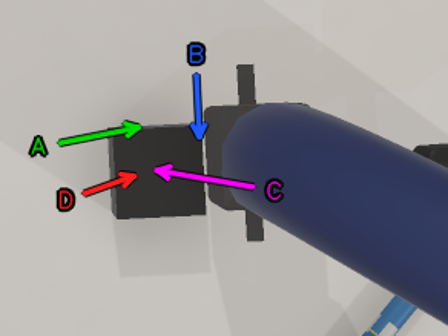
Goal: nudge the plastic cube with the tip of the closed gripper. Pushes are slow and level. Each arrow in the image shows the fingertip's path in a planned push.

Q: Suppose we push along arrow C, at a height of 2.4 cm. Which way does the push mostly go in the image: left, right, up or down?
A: left

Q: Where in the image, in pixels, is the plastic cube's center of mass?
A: (155, 169)

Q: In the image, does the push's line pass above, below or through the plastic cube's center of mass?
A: Through it

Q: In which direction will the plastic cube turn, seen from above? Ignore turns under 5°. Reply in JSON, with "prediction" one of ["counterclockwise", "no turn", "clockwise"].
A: {"prediction": "no turn"}
